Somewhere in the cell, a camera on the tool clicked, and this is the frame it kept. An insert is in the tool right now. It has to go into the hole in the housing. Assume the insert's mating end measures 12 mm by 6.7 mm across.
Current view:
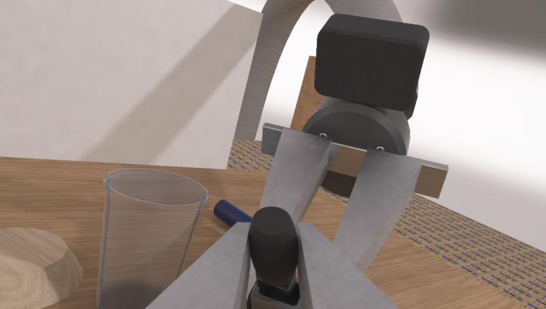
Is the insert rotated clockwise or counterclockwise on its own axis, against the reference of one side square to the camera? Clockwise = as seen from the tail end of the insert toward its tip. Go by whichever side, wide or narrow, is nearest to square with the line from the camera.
clockwise
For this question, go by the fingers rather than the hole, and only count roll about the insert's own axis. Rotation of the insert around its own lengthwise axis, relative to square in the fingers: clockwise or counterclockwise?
clockwise
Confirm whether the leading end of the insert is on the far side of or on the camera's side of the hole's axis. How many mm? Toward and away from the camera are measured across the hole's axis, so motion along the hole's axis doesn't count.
far side, 1.2 mm
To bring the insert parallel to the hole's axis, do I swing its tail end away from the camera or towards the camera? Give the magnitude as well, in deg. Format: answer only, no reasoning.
towards, 1°
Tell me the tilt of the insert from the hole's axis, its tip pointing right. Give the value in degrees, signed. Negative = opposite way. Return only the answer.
2
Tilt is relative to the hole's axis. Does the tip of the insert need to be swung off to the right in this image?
No.
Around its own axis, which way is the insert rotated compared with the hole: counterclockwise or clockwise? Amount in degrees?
clockwise, 4°
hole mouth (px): (281, 289)
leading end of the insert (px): (276, 284)
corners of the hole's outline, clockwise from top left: (267, 273), (303, 285), (295, 306), (258, 292)
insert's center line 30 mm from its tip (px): (272, 229)
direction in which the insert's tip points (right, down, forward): [0.04, 0.76, 0.65]
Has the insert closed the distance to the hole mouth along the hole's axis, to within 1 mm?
yes
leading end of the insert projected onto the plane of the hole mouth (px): (276, 285)
